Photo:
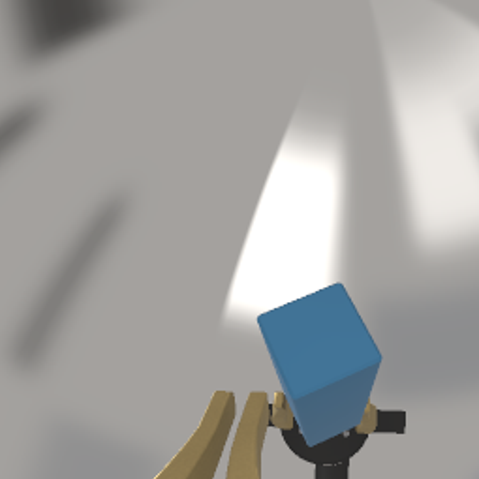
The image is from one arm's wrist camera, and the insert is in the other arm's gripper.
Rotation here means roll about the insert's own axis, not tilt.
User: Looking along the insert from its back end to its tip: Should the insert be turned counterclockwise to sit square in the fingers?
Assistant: yes
